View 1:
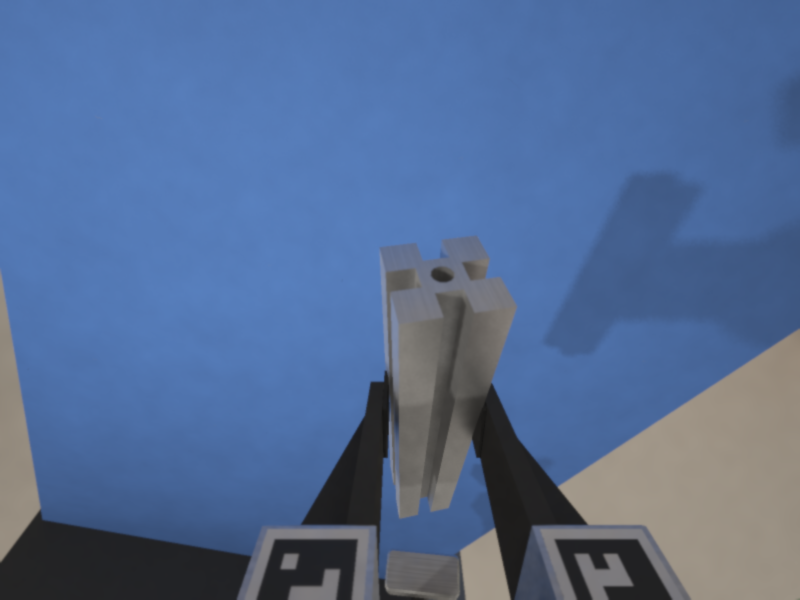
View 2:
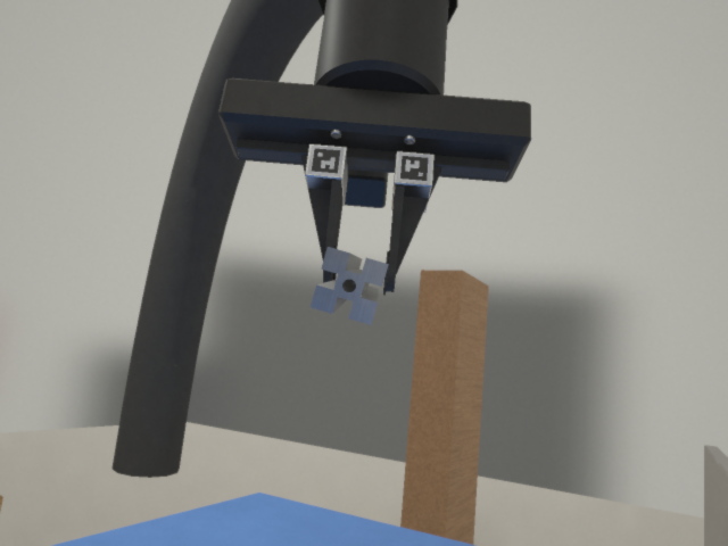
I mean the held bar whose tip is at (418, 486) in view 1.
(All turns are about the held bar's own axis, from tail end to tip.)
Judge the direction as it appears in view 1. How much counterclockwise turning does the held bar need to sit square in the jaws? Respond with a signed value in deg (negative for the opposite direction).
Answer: -11
